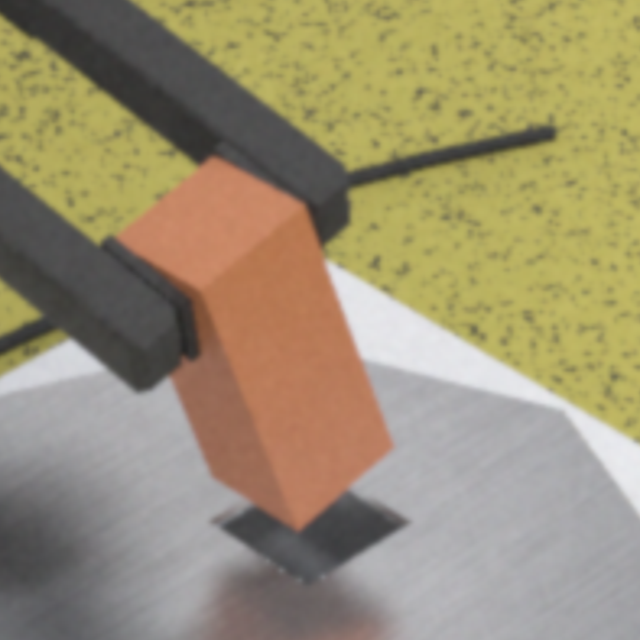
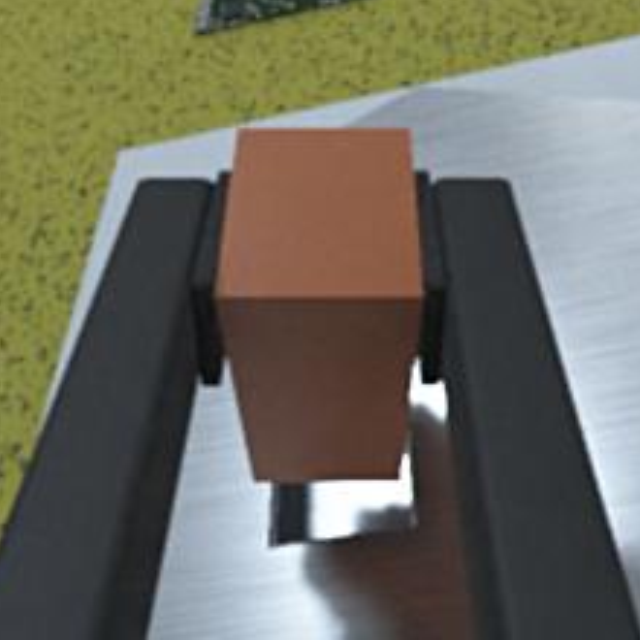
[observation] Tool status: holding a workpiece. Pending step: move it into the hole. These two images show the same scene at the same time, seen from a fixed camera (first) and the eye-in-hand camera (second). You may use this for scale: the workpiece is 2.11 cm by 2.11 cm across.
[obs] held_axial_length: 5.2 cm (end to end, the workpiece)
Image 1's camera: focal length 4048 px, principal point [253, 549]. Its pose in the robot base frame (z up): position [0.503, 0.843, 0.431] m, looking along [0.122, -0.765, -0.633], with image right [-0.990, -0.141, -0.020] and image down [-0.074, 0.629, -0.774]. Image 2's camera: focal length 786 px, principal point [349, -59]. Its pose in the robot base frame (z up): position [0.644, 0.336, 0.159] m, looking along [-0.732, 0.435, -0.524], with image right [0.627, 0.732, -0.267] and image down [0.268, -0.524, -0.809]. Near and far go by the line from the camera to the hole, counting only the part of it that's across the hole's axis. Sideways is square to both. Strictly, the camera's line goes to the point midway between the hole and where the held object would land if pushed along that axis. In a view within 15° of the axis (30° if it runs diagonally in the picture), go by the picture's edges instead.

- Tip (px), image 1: [302, 462]
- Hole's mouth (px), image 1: [310, 521]
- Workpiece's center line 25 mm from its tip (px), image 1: [258, 350]
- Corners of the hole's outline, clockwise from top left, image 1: [214, 521], [312, 463], [405, 522], [307, 582]
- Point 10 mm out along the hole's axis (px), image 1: [309, 472]
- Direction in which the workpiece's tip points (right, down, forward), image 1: [0.28, 0.67, 0.69]
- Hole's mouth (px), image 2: [339, 454]
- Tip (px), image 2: [328, 402]
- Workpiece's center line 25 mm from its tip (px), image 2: [326, 322]
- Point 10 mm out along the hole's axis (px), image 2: [321, 423]
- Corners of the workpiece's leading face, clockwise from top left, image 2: [265, 332], [395, 332], [401, 482], [253, 482]
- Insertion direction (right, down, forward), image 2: [0.27, 0.81, 0.52]
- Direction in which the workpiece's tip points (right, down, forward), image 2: [0.00, 0.79, 0.62]
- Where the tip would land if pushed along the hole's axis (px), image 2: [352, 445]
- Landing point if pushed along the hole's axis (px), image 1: [303, 530]

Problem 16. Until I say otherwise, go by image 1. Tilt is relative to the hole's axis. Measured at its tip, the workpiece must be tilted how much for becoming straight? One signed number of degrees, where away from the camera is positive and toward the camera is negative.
-6°

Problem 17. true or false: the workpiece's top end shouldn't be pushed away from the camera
false

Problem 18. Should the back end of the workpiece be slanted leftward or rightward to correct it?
It should be slanted rightward.

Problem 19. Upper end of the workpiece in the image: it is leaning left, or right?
left

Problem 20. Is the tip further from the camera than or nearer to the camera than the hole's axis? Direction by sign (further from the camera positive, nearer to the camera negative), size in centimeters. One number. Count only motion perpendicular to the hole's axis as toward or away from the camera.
-0.22

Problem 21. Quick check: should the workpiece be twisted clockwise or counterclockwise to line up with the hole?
counterclockwise

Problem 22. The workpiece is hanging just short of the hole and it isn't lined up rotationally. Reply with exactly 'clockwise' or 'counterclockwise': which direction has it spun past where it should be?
clockwise
